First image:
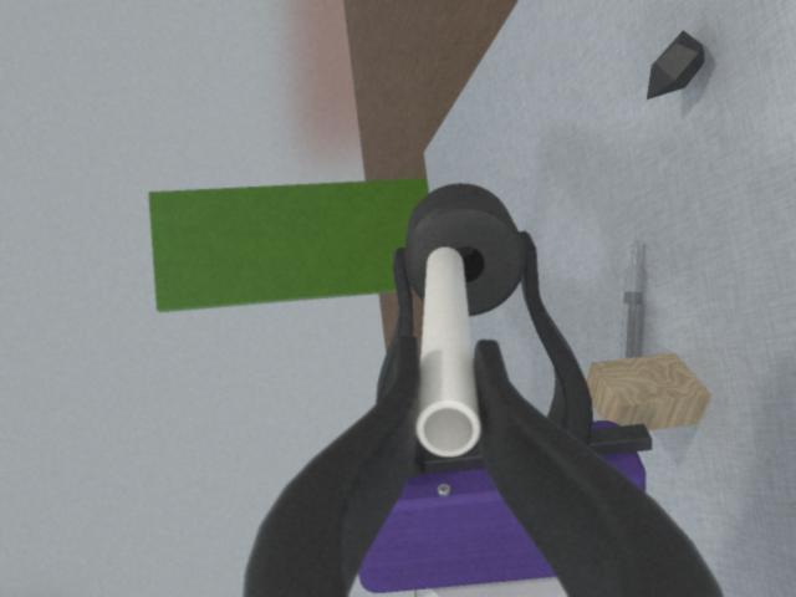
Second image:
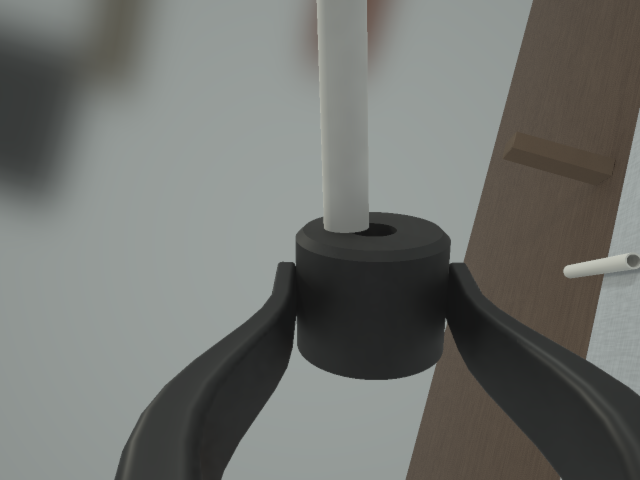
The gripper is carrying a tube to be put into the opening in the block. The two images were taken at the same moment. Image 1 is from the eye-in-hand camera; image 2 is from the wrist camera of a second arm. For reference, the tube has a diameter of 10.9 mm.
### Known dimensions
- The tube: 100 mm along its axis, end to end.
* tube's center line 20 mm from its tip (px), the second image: [344, 143]
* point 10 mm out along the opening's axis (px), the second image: [373, 188]
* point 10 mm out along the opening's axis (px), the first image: [467, 275]
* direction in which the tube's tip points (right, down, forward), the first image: [0.07, -0.34, 0.94]
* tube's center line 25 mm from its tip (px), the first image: [445, 290]

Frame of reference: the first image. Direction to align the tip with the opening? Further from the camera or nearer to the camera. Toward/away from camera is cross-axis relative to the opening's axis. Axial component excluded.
further

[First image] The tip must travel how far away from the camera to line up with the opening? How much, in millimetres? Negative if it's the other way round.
+1.3

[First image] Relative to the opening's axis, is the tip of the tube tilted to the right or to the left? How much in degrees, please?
2° right

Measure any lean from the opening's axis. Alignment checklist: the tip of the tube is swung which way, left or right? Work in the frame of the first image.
right

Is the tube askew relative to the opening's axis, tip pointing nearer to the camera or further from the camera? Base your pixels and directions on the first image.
further

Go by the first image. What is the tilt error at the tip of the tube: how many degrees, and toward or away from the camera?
2° away from the camera
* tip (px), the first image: [445, 264]
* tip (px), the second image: [346, 227]
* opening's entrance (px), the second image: [372, 229]

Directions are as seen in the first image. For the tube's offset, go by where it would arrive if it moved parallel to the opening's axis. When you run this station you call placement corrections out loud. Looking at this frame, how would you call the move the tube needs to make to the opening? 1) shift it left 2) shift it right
2

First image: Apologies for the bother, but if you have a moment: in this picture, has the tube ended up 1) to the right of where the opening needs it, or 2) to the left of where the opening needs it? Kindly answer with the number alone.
2
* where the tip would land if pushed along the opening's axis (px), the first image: [444, 264]
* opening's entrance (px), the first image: [465, 264]
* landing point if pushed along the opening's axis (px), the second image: [346, 228]

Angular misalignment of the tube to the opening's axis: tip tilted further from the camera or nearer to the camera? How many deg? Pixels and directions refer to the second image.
1° nearer
